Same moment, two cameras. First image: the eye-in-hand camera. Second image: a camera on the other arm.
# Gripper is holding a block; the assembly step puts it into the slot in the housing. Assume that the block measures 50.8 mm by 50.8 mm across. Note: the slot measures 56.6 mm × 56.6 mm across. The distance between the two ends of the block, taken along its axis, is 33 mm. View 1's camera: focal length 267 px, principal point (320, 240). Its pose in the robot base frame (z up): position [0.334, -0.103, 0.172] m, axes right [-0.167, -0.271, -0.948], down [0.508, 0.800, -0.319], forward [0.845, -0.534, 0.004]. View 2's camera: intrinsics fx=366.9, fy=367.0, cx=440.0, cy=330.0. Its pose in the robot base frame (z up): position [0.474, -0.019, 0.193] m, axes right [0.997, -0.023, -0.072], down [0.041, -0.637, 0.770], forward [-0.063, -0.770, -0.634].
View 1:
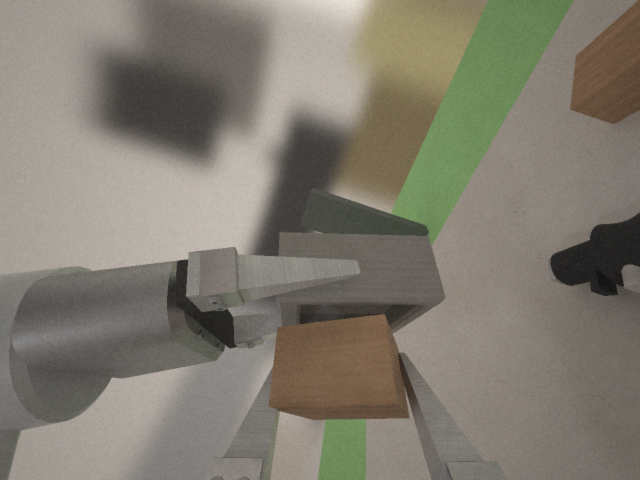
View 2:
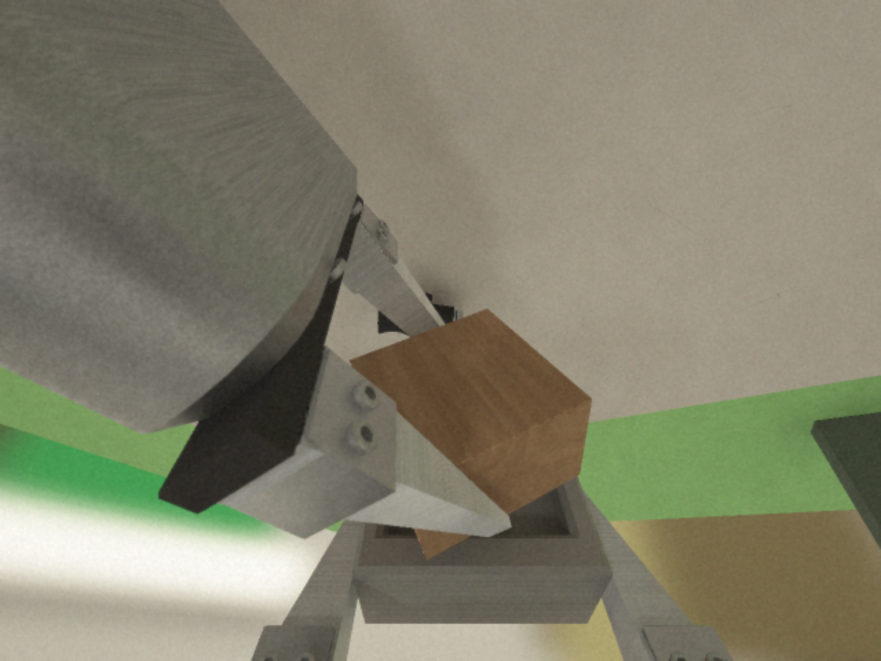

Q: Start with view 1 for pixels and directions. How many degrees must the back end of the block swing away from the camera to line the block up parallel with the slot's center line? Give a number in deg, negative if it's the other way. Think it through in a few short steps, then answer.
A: If it were straight, the block would be seen about 80° from end-on
It's seen about 72° from end-on
Its back end leans 80 - 72 = 8° toward the camera, so its leading end points away from the camera
Final answer: 8
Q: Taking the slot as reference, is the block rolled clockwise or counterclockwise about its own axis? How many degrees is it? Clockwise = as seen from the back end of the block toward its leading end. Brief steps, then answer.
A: Across its leading end, its midline runs from (298, 342) to (392, 333)
Matched to the slot, that would run from (294, 336) to (390, 340)
So it's rolled about 25° counterclockwise
Final answer: counterclockwise, 25 degrees
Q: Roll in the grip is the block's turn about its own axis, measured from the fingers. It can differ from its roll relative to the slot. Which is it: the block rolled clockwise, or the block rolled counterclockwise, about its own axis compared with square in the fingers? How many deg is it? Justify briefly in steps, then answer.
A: Across its leading end, its midline runs from (298, 342) to (392, 333)
Square in the fingers, that would run from (294, 337) to (391, 339)
So it's rolled about 20° counterclockwise
Final answer: counterclockwise, 20 degrees
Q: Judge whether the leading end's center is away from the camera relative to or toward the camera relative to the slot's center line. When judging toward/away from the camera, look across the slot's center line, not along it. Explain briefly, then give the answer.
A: View 1: leading end at (343, 338), slot at (351, 321)
View 2: leading end at (466, 448), slot at (470, 453)
Let g be the gap along the axis, d the offset away from view 1's camera, and s the offset to the right in view 1
s ≈ -5.1 mm
In view 1 it looks 8.3 mm out along the axis: 0.97 g + 0.23 d = 8.3
In view 2 it looks -1.6 mm across the axis (right is positive): 0.95 d - 0.32 s = -1.6
Solving: g = 9.4 mm, d = -3.4 mm
Final answer: toward
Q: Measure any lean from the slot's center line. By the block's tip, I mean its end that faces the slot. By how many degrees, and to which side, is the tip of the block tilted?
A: 2° to the right
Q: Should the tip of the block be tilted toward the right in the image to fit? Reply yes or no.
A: no
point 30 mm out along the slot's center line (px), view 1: (356, 383)
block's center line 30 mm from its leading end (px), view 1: (345, 405)
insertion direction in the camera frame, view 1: [-0.03, -0.86, 0.51]
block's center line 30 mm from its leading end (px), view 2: (457, 384)
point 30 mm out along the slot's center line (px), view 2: (474, 391)
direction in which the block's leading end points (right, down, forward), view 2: [0.13, 0.80, 0.58]
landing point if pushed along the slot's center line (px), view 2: (465, 466)
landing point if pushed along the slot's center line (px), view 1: (341, 320)
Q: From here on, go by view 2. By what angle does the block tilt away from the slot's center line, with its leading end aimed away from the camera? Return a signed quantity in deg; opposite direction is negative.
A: 4
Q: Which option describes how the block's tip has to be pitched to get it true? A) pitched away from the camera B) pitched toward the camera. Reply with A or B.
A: B
